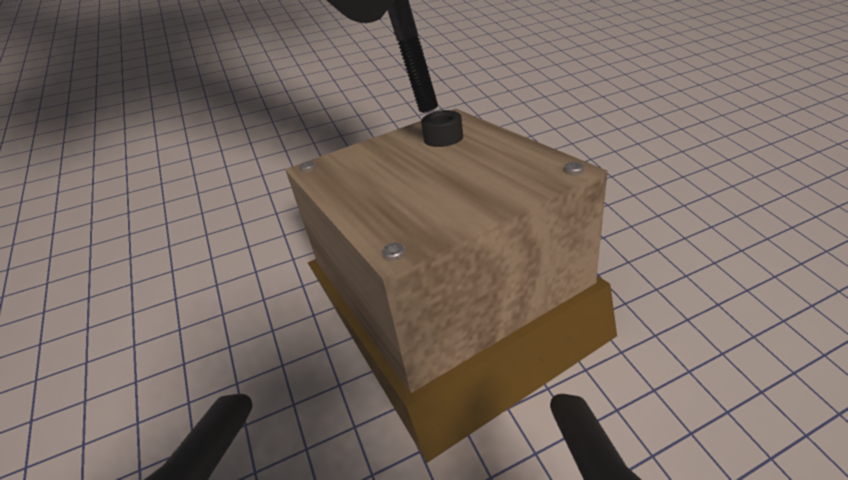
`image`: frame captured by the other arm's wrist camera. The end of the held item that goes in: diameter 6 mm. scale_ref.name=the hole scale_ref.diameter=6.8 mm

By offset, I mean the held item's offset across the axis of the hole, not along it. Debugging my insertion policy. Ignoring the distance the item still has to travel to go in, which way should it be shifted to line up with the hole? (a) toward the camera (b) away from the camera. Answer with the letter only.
b
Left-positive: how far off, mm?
3.2 mm
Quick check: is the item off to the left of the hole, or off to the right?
It's off to the left.
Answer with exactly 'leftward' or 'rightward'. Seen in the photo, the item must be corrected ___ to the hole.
rightward
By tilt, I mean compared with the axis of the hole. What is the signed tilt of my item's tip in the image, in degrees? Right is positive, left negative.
9°
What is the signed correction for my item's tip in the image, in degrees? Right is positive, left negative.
-9°
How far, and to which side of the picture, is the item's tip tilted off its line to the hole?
9° to the right
